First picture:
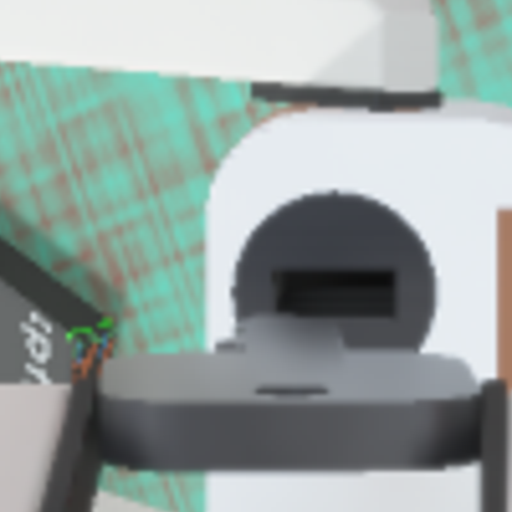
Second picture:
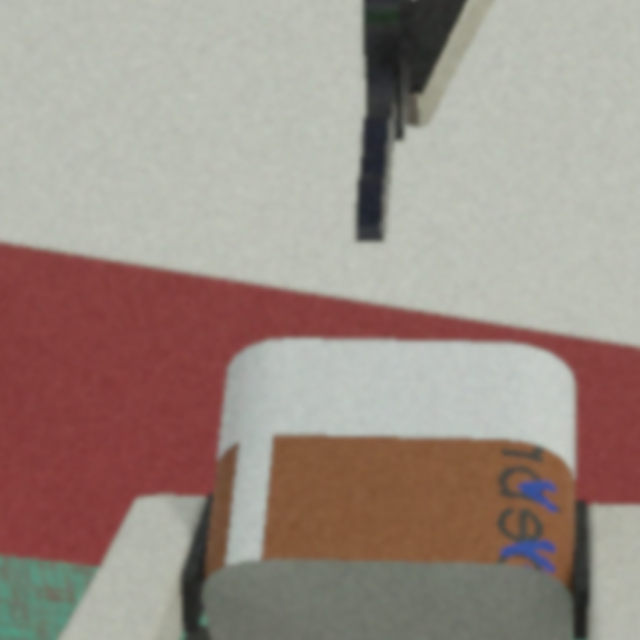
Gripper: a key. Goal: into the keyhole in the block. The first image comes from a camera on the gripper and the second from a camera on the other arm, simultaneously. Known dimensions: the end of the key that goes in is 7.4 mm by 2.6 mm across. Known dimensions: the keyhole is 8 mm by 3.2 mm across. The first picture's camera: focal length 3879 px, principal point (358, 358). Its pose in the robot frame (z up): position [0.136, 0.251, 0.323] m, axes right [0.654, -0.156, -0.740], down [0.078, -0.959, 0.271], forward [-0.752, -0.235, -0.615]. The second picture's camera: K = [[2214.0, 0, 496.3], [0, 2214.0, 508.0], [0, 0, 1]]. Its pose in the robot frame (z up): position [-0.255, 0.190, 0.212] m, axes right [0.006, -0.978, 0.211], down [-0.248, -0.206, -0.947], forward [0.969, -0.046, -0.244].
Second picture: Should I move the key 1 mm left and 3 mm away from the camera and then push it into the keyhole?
Not yet. Swing the key's back end 4° toward the camera, pivoting on its tip. Then make that move, and slide it straight in.

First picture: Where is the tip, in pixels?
(272, 337)

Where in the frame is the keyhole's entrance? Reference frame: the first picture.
(334, 293)

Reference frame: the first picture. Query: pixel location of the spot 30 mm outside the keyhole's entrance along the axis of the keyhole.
(321, 348)

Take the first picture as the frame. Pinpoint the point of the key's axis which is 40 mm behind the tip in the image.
(293, 436)

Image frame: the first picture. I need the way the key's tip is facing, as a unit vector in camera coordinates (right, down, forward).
[-0.05, -0.13, 0.99]

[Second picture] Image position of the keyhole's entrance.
(350, 395)

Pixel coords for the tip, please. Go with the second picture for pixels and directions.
(368, 234)

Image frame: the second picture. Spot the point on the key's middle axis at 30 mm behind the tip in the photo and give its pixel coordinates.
(388, 27)

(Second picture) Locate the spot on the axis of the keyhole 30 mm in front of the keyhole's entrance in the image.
(368, 154)

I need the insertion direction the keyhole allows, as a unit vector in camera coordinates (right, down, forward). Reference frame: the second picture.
[-0.03, 0.83, -0.55]

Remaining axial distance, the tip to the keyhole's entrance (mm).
17 mm

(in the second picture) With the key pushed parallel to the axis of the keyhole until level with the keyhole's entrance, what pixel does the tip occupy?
(358, 373)

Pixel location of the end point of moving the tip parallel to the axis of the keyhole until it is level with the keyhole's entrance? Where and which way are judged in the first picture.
(283, 307)

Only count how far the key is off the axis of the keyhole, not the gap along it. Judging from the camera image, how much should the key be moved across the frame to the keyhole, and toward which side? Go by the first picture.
3 mm toward the right

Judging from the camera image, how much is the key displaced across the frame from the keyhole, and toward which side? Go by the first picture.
3 mm toward the left
